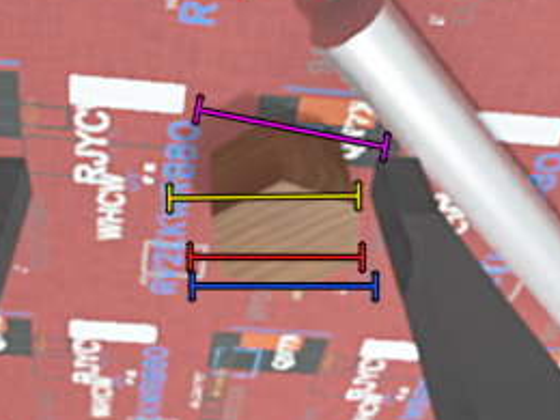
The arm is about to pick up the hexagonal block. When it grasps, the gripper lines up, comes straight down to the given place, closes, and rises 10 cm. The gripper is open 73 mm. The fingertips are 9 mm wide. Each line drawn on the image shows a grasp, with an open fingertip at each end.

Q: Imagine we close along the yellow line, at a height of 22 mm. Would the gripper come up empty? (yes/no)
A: no
